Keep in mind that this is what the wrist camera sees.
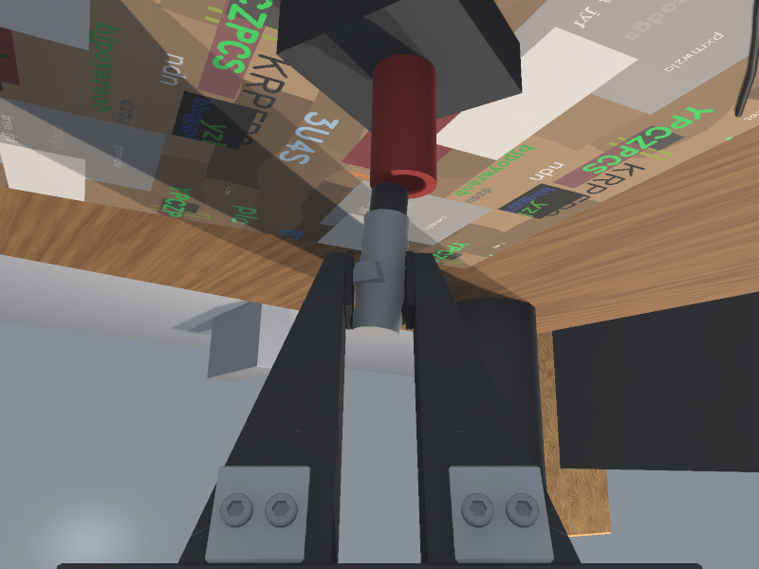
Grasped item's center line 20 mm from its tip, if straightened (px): [389, 262]
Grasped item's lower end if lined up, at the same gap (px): [403, 188]
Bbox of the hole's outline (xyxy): [381, 175, 424, 194]
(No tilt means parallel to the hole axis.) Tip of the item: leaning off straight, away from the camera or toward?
Away
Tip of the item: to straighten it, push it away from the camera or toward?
Toward
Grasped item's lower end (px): [390, 191]
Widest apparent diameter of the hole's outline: 43 px
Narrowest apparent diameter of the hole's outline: 19 px
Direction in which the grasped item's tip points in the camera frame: [0.10, -0.93, 0.35]
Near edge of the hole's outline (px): [403, 175]
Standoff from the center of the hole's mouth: 1.0 mm
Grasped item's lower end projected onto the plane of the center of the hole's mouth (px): [390, 187]
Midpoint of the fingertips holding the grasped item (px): [379, 264]
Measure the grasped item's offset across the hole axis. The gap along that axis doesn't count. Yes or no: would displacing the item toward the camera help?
Yes
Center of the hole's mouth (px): [403, 185]
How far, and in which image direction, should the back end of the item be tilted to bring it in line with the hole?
4° to the right
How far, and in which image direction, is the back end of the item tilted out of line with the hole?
4° to the left
